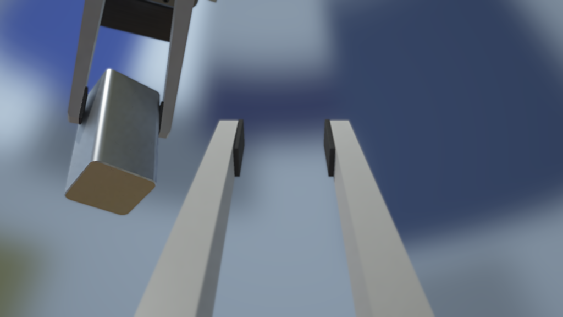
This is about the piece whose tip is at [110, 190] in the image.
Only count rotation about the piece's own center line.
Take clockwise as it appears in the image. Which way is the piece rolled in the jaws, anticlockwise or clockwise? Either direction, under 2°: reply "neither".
Clockwise

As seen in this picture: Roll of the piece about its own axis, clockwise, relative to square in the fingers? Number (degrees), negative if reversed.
21.0

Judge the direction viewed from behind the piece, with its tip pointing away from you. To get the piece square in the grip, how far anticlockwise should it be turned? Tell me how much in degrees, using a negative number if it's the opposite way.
-21.0
